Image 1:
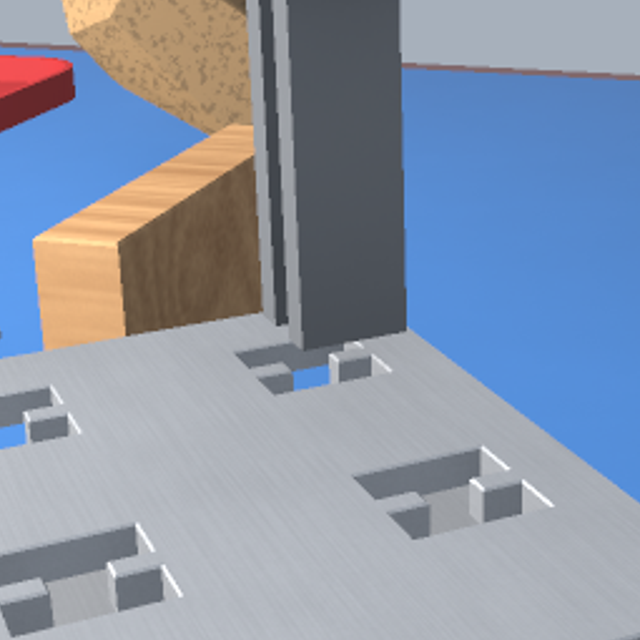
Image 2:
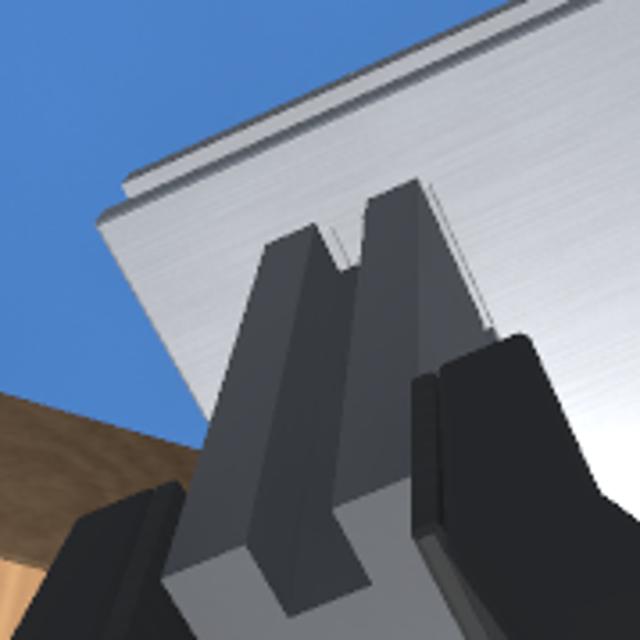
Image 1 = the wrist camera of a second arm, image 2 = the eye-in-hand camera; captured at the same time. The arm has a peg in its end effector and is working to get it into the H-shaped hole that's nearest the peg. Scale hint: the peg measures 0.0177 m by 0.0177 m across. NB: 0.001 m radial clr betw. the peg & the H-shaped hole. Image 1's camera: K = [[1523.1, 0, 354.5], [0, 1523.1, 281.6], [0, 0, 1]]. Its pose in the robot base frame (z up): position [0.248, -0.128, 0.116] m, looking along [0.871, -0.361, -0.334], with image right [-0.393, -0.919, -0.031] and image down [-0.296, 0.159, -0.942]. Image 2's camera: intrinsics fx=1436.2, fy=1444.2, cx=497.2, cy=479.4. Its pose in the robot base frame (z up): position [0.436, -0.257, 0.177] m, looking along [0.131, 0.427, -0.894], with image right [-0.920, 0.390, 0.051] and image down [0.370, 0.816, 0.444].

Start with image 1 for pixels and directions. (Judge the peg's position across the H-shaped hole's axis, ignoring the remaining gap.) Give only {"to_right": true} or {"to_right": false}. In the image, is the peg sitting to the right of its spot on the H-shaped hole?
{"to_right": true}
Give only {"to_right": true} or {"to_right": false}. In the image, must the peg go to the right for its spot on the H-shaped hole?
{"to_right": false}
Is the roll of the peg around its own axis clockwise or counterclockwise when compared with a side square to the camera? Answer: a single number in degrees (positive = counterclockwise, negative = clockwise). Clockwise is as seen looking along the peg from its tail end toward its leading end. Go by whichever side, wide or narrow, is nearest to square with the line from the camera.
22
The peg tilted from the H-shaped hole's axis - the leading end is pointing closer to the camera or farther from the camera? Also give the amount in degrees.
0°
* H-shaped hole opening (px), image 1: (310, 361)
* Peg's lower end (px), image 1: (333, 323)
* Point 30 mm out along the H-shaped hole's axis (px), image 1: (303, 182)
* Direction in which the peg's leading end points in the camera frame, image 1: [0.03, 0.94, 0.33]
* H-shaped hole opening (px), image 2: (384, 300)
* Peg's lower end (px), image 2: (376, 284)
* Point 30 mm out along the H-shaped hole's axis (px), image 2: (378, 406)
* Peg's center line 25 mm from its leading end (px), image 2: (370, 373)
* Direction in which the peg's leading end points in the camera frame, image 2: [-0.05, -0.44, 0.89]
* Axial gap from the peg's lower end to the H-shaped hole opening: 0.0062 m
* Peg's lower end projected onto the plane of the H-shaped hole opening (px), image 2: (378, 266)
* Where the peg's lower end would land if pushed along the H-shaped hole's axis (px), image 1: (335, 358)
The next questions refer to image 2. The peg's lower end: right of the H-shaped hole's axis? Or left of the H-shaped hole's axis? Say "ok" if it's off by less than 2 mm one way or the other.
ok
